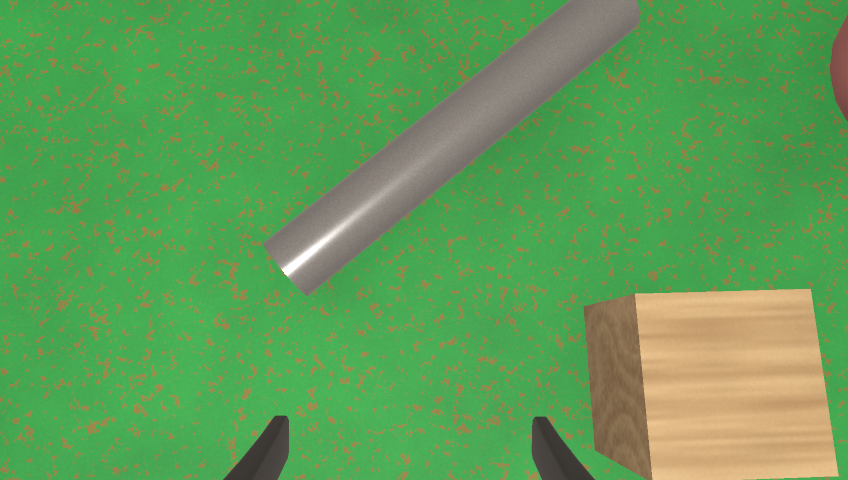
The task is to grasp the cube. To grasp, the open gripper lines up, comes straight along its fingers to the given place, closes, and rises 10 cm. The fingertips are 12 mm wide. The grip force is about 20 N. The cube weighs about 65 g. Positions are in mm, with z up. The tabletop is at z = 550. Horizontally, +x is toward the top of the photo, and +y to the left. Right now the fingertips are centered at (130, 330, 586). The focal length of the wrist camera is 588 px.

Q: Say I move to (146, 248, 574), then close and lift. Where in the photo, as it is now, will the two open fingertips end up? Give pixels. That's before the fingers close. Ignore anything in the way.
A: (575, 370) and (793, 371)

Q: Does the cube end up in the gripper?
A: Yes.
